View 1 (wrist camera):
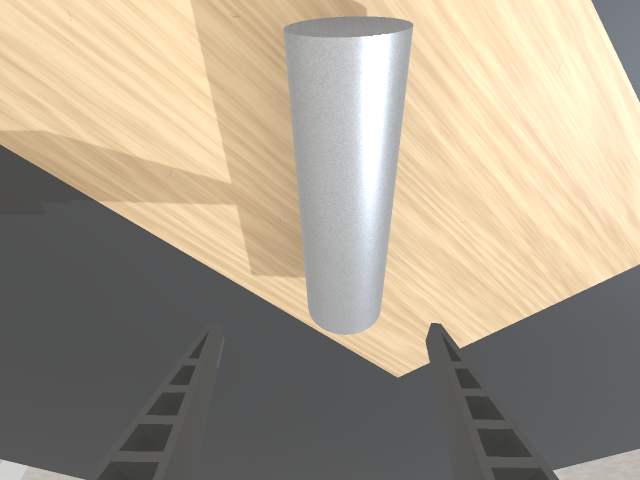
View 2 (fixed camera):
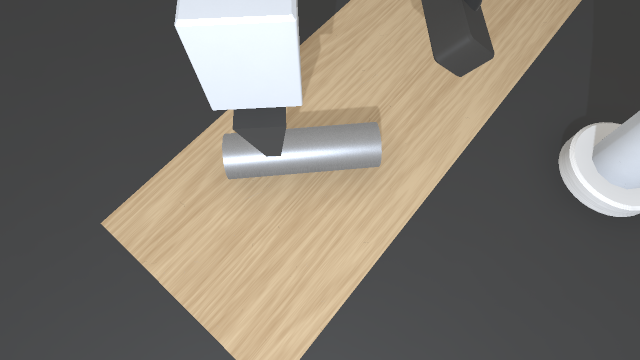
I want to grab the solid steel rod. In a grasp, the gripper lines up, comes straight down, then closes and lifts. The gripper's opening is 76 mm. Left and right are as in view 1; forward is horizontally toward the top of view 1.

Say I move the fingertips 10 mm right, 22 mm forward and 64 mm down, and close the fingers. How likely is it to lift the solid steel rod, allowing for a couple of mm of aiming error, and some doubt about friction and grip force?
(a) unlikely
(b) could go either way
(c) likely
c

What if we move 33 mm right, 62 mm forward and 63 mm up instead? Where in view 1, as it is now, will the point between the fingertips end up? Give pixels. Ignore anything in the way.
[609, 461]

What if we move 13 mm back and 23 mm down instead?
[324, 306]

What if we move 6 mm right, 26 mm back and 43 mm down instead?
[335, 291]

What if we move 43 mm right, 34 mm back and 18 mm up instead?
[433, 423]

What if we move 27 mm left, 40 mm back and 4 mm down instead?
[264, 376]

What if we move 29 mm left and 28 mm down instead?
[257, 276]

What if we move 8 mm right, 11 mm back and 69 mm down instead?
[340, 237]

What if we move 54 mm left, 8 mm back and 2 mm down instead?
[185, 338]
